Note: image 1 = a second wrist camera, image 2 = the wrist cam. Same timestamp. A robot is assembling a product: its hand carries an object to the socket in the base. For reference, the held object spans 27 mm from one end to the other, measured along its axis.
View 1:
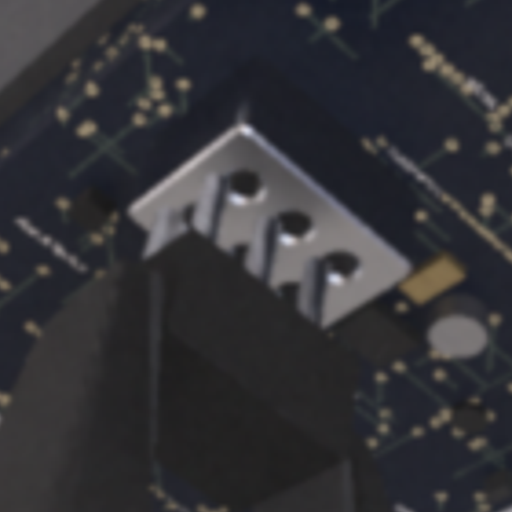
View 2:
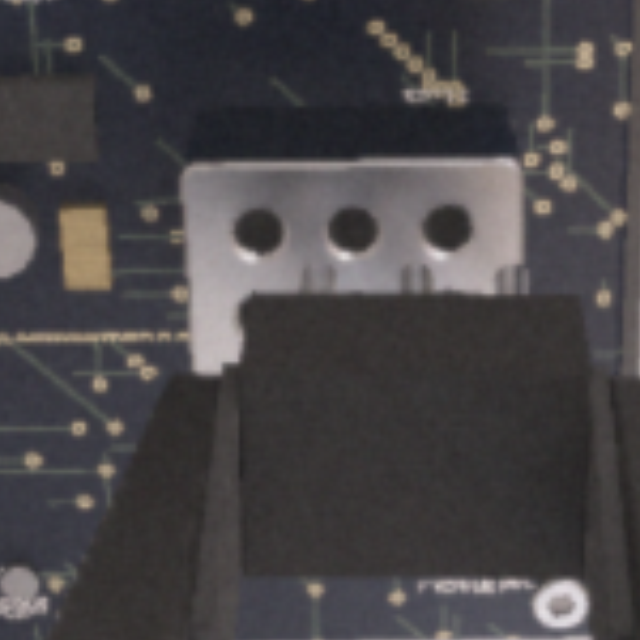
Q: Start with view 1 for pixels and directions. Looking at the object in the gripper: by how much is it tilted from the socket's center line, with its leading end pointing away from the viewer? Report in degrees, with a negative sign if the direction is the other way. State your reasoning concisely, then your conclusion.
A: If it were straight, the object would be seen about 43° from end-on
It's seen about 45° from end-on
Its rear end leans 45 - 43 = 2° away from the viewer, so its leading end points toward the viewer
Final answer: -2

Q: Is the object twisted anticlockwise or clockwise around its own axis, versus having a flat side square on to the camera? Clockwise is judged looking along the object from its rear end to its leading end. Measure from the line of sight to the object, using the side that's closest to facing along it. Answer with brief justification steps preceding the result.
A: Across its leading end, its midline runs from (185, 195) to (299, 286)
Square to the camera, that would run from (165, 224) to (321, 258)
So it's rolled about 35° clockwise
Final answer: Clockwise

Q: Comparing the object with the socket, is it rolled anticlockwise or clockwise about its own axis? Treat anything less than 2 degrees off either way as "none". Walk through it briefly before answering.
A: Across its leading end, its midline runs from (185, 195) to (299, 286)
Matched to the socket, that would run from (184, 195) to (300, 286)
So it's rolled about 1° clockwise
Final answer: none

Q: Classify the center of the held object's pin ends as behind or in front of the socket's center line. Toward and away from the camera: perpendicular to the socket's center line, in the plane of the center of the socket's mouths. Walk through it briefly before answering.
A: View 1: leading end at (243, 241), socket at (269, 243)
View 2: leading end at (415, 324), socket at (354, 275)
Let g be the gap along the axis, d the offset away from view 1's camera, and s the offset to the right in view 1
s ≈ -3.0 mm
In view 1 it looks 0.4 mm out along the axis: 0.67 g + 0.74 d + 0.01 s = 0.4
In view 2 it looks 4.0 mm out along the axis: 0.41 g - 0.73 d + 0.54 s = 4.0
Solving: g = 5.6 mm, d = -4.5 mm
Final answer: In front
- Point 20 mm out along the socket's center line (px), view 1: (245, 364)
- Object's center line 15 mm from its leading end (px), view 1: (222, 338)
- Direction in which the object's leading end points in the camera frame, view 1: [0.16, -0.70, 0.70]
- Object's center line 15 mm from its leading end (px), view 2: (414, 402)
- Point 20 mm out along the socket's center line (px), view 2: (353, 382)
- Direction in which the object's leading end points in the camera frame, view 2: [0.00, -0.37, 0.93]
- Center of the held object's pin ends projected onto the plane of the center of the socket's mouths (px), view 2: (414, 296)
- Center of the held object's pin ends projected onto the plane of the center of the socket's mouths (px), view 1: (250, 209)

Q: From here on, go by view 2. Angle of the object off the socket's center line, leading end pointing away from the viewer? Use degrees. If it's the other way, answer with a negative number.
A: 2
